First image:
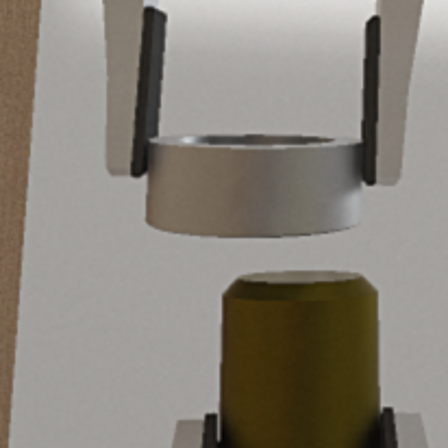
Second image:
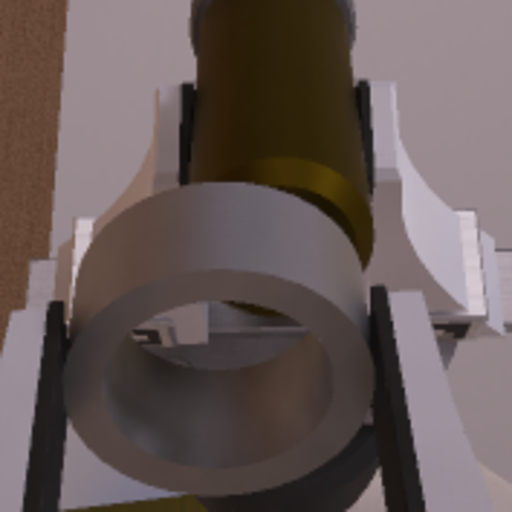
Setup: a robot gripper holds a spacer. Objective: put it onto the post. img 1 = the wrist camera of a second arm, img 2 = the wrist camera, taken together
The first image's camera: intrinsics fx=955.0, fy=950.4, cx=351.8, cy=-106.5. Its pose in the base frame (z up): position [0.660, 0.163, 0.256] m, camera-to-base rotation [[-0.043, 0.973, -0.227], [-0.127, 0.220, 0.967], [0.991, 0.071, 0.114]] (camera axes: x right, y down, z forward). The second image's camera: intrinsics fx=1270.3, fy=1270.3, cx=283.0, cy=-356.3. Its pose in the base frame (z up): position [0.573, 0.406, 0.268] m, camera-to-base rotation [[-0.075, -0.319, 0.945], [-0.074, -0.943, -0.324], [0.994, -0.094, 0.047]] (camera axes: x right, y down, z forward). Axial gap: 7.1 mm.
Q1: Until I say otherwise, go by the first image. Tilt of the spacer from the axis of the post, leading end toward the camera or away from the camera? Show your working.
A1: If it were straight, the spacer would be seen about 88° from end-on
It's seen about 82° from end-on
Its back end leans 88 - 82 = 6° toward the camera, so its leading end points away from the camera
=> Away

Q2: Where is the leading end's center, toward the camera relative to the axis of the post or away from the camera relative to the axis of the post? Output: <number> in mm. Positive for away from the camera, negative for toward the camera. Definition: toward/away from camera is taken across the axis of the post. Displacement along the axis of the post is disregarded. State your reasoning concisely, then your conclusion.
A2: The first image: leading end at (254, 220), post at (300, 276)
The second image: leading end at (220, 292), post at (280, 252)
Let g be the gap along the axis, d the offset away from the first image's camera, and s the offset to the right in the first image
s ≈ -6.3 mm
In the first image it looks 7.2 mm out along the axis: 1.0 g + 0.09 d = 7.2
In the second image it looks 3.4 mm out along the axis: 0.65 g - 0.76 d = 3.4
Solving: g = 7.1 mm, d = 1.6 mm
=> 1.6

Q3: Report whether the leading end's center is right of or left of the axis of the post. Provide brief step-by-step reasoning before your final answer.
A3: Leading end at (254, 220), post at (300, 276)
Gap along the axis ≈ 7.1 mm
Pushed straight on, it lands at (253, 275)
Its miss has a component of 46.8 px left
Scale that way ≈ 7.45 px/mm
Offset = 46.8 / 7.45 = 6.3 mm
=> Left
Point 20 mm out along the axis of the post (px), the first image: (301, 123)
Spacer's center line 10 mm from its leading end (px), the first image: (256, 145)
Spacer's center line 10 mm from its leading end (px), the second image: (219, 379)
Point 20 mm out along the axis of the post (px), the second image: (285, 406)
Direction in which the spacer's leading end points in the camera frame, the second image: [-0.04, -0.36, 0.93]
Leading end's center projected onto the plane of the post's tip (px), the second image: (221, 242)

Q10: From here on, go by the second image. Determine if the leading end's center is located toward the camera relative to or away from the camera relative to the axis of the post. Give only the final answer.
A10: Toward

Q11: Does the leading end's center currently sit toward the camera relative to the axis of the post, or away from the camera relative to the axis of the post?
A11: Toward
